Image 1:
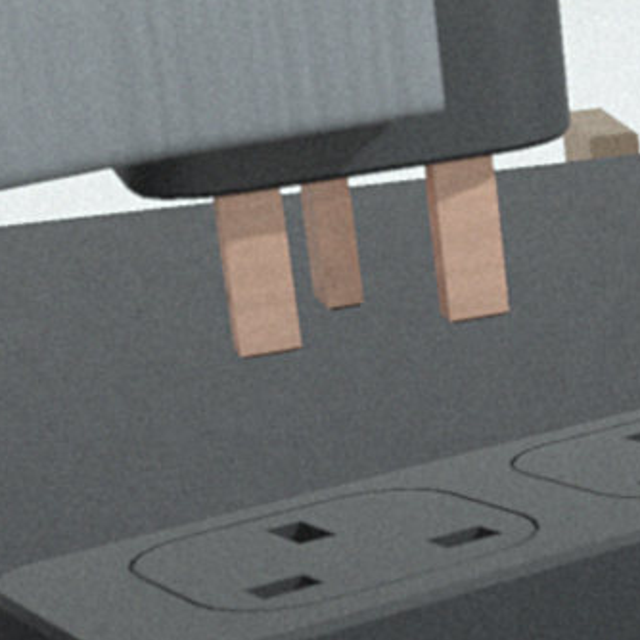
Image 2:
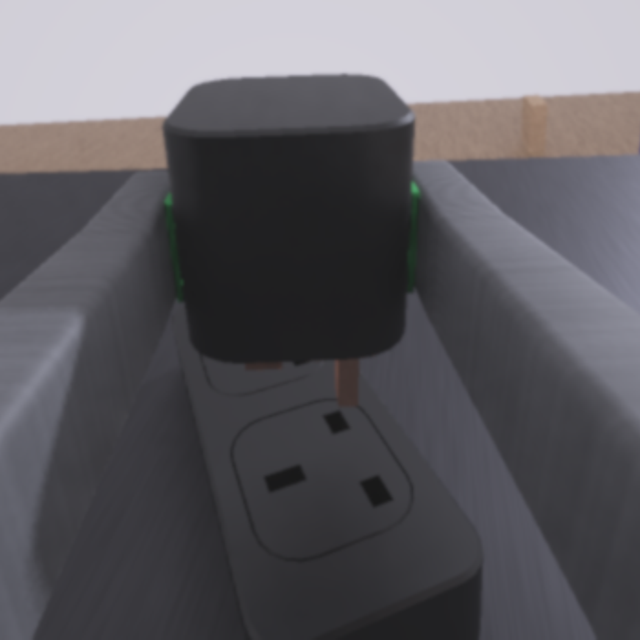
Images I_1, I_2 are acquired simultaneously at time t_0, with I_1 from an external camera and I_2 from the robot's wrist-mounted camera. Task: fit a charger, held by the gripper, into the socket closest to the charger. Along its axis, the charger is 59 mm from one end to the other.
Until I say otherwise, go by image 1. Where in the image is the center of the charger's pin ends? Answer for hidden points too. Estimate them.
(353, 315)
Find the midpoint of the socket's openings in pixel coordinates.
(332, 544)
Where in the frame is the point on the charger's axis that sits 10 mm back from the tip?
(341, 224)
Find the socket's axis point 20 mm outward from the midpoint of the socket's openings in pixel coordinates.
(310, 365)
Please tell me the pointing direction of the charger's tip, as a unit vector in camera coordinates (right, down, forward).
[0.12, 0.95, 0.30]
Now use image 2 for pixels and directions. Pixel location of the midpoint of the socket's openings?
(316, 467)
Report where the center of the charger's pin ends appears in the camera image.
(298, 364)
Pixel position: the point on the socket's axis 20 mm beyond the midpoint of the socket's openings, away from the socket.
(308, 396)
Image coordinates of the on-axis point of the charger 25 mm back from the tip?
(294, 263)
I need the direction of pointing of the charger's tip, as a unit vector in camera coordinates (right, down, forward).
[0.04, 0.92, 0.38]
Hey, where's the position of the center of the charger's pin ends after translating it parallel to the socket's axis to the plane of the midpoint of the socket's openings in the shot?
(308, 448)
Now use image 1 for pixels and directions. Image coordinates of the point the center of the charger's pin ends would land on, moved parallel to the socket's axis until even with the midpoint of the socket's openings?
(379, 532)
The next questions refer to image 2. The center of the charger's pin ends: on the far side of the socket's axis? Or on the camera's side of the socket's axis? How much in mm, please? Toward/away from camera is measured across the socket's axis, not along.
5.7 mm to the far side
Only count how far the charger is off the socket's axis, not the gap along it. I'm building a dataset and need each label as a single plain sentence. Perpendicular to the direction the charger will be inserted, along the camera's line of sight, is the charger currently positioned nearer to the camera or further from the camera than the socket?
It is positioned further from the camera.
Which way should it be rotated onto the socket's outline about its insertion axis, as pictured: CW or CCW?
CCW
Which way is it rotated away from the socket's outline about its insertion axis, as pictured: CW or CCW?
CW
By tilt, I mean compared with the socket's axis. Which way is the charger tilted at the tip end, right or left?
Left
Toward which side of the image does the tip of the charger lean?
Left
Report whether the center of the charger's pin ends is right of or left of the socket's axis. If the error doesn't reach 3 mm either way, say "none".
none
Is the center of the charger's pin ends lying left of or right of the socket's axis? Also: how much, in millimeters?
1.4 mm left
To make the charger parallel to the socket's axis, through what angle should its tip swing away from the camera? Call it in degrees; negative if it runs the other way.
-1
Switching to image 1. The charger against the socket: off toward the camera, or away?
away
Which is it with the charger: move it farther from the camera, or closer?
Move it closer to the camera, 2.6 mm.
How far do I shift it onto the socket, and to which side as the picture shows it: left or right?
5.2 mm to the left
